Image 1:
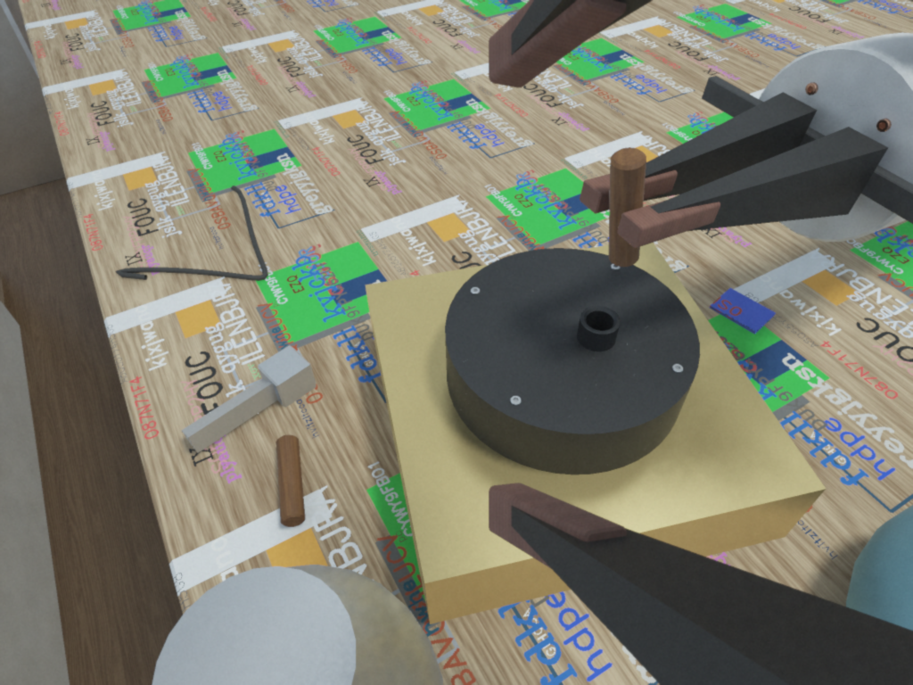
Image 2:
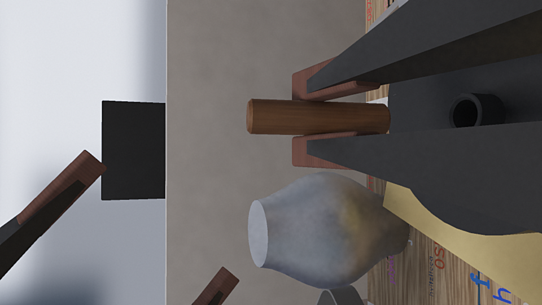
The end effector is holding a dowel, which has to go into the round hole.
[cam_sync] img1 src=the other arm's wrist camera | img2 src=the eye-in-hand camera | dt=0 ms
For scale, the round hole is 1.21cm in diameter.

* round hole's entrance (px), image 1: (600, 319)
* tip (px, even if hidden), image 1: (623, 257)
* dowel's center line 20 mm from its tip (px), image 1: (625, 219)
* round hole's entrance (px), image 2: (462, 115)
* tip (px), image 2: (384, 120)
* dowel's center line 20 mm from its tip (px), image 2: (329, 118)
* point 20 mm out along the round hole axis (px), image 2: (419, 113)
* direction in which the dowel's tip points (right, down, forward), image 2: [0.99, 0.02, 0.15]
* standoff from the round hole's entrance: 36 mm
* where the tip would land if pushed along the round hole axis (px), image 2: (466, 123)
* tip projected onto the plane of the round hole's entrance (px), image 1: (608, 322)
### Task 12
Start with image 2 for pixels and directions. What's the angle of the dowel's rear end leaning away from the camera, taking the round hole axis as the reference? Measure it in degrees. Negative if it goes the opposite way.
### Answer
10
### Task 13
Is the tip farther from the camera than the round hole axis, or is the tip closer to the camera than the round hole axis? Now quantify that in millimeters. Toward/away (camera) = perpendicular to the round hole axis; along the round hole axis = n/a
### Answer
2 mm closer
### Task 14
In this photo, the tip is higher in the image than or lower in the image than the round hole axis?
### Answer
lower
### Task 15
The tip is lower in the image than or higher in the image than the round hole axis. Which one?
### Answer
lower
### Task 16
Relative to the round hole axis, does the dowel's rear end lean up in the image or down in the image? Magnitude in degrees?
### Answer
1 deg down
